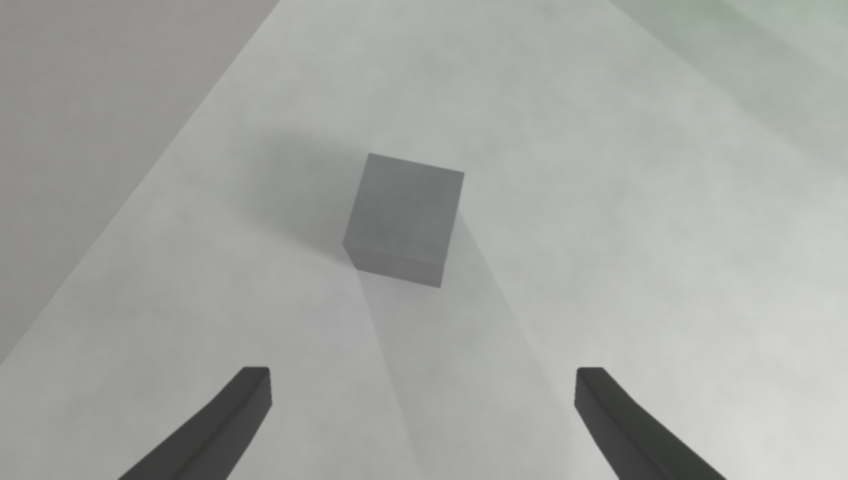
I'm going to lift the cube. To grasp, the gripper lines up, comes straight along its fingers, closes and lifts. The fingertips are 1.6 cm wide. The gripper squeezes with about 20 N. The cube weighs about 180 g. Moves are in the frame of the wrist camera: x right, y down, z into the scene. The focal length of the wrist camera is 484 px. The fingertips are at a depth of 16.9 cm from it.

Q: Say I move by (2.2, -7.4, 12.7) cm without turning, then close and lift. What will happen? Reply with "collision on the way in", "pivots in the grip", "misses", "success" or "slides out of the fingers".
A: collision on the way in

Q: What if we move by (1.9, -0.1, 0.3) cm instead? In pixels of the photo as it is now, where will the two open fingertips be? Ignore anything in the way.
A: (327, 381) and (625, 382)

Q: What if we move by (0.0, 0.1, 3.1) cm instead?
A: (295, 365) and (551, 366)

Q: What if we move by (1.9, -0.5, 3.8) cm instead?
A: (343, 349) and (591, 349)

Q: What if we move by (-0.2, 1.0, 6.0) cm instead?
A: (306, 369) and (530, 370)
